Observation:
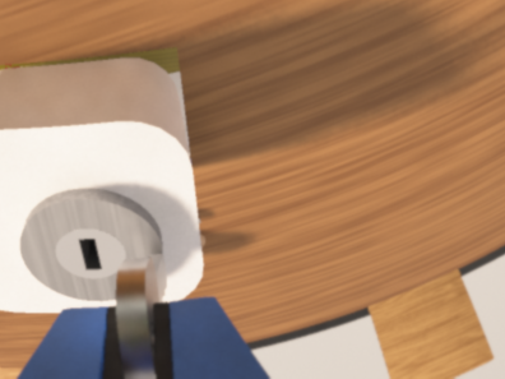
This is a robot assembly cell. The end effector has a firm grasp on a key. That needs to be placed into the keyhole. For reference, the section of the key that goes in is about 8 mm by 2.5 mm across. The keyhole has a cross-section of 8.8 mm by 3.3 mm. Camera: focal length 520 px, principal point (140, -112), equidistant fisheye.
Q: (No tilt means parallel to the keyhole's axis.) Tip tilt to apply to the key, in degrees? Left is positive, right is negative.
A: +6°
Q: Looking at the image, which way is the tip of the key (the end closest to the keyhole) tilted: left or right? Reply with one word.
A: right
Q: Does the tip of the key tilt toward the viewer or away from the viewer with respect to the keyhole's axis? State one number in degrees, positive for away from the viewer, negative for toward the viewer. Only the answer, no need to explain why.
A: 30
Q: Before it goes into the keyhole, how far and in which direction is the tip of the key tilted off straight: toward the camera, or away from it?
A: 30° away from the camera
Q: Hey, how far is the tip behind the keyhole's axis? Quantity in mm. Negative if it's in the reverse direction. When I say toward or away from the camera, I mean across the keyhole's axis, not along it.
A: 2.9
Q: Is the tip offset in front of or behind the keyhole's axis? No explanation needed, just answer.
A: behind
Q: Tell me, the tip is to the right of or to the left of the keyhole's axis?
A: right
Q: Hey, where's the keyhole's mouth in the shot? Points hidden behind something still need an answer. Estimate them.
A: (90, 254)
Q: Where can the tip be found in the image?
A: (159, 269)
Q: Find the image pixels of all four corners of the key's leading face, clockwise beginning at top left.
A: (152, 264), (165, 263), (166, 274), (154, 275)
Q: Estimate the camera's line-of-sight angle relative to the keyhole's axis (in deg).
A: 41
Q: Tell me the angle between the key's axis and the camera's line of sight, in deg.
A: 13
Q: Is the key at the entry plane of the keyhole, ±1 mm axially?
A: yes
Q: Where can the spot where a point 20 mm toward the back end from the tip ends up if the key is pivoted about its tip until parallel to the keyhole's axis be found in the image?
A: (163, 339)
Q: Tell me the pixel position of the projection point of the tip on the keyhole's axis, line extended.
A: (90, 256)
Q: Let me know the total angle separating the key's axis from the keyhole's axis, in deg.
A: 30
